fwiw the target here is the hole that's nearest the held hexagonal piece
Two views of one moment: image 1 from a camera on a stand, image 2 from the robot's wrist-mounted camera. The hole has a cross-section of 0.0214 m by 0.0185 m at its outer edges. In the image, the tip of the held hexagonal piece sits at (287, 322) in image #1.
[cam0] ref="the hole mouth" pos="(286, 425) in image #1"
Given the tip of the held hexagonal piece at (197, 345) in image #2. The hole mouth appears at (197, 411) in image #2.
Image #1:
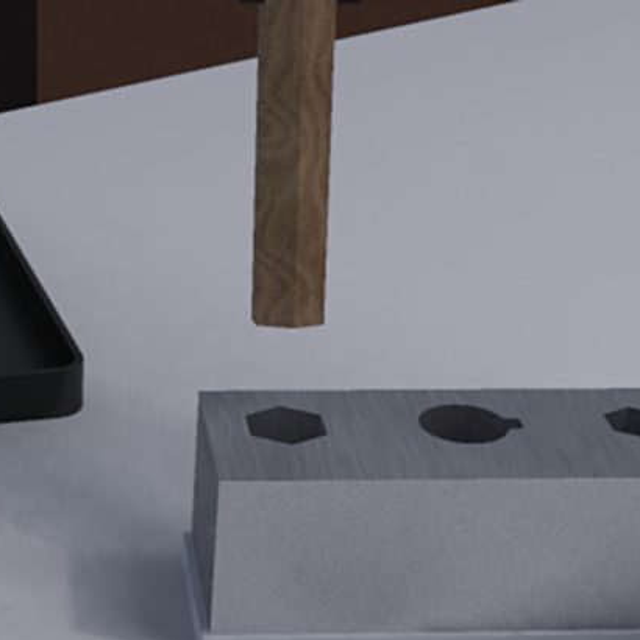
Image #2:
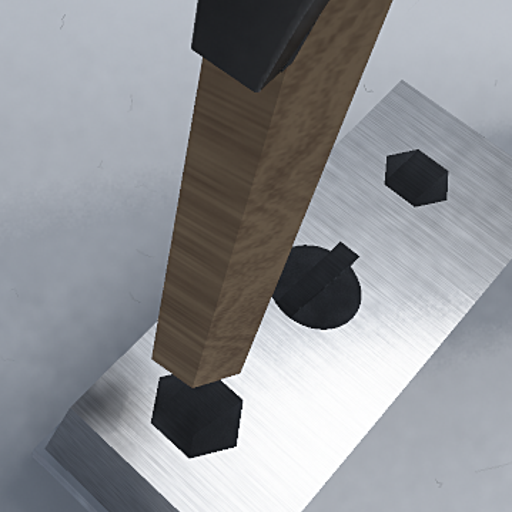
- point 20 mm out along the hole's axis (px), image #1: (292, 348)
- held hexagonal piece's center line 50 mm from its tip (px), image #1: (294, 104)
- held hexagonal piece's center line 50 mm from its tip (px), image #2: (251, 153)
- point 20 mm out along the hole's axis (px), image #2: (232, 383)
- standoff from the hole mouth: 22 mm
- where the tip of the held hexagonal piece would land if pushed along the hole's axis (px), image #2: (163, 381)
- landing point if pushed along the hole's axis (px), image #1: (280, 407)
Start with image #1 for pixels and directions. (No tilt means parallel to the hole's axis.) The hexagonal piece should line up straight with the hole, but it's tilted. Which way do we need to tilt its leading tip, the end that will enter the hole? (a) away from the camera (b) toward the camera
a
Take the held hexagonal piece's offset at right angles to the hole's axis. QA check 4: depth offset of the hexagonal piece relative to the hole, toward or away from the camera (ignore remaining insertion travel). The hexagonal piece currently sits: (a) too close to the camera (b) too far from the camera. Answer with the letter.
b
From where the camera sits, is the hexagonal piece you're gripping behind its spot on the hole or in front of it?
Behind
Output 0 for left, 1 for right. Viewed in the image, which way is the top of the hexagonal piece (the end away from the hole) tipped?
0
